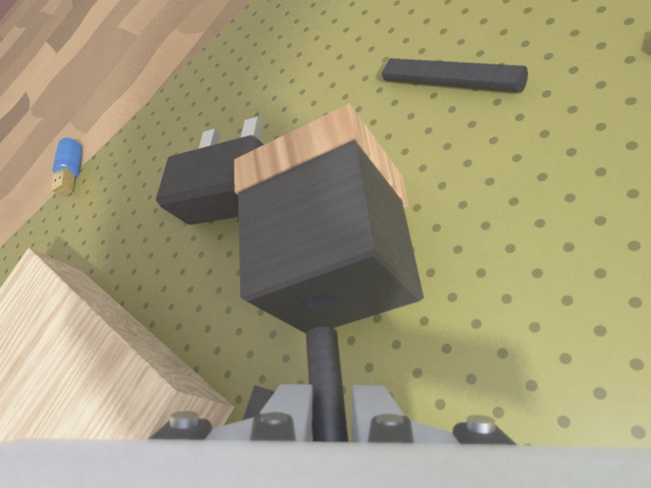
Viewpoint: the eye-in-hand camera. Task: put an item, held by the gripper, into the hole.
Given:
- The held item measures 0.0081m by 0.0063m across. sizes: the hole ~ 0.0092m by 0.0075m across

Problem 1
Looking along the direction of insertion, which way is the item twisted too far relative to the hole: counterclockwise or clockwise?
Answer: clockwise
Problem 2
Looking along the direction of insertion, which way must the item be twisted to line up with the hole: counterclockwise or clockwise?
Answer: counterclockwise
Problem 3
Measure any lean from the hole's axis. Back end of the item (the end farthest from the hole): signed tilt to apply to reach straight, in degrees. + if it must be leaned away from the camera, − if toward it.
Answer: 4°
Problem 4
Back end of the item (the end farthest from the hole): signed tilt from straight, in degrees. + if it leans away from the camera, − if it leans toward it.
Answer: -4°
